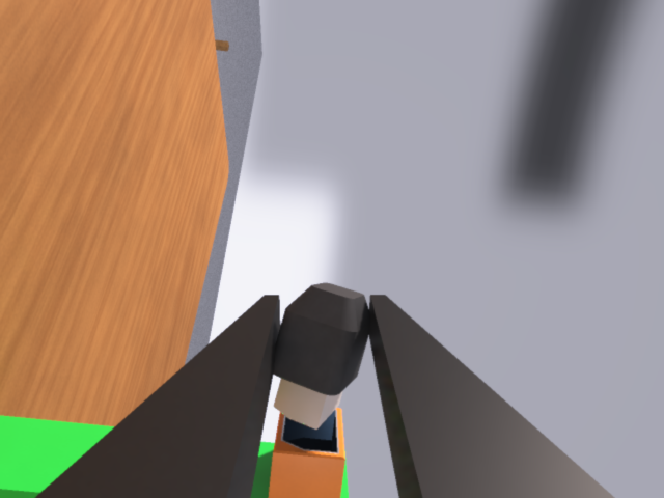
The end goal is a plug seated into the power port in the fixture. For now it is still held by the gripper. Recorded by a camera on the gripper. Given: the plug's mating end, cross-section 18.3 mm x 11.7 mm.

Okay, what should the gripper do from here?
Tilt the plug's tail end 9 degrees left and 7 degrees towards the camera, pivoting on its tip. Turn it 19 degrees counterclockwise, as seen from its tail end. Shift the plug 2 mm right. Then guide it straight in.

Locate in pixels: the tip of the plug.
x=305, y=408

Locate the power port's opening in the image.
x=310, y=427

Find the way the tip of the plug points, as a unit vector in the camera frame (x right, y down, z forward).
[-0.27, 0.96, 0.07]

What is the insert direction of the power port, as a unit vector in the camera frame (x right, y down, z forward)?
[-0.11, 0.98, 0.19]

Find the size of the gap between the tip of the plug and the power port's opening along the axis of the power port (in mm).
4 mm

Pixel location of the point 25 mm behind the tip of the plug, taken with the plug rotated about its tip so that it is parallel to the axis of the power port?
x=317, y=306

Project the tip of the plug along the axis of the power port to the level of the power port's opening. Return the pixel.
x=303, y=425
